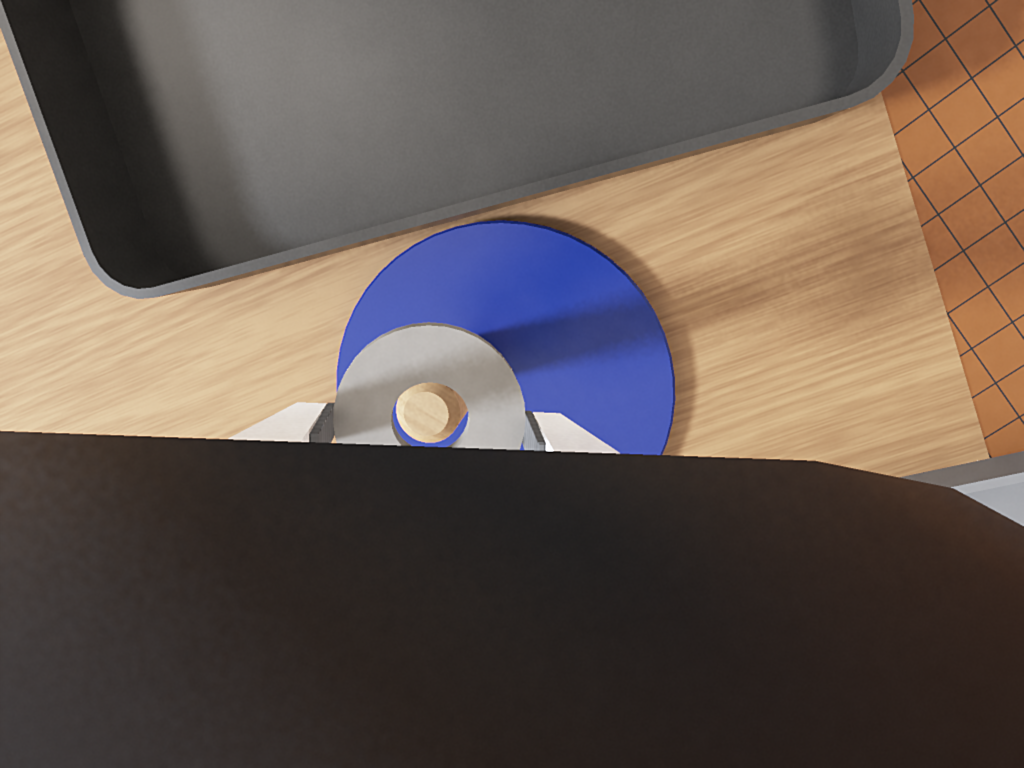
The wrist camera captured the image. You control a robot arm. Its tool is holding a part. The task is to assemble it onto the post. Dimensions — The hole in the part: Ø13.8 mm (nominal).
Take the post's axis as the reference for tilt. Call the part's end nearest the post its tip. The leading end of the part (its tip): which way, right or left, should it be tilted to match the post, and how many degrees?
Right, 12°

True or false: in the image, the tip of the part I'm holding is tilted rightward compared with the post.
False

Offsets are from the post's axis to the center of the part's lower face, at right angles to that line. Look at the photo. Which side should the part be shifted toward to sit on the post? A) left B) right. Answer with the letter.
A

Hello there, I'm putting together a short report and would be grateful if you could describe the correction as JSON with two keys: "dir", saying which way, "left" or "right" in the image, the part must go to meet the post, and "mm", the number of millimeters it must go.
{"dir": "left", "mm": 4}

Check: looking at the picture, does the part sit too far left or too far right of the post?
Too far right

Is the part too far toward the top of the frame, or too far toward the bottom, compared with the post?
Too far toward the top
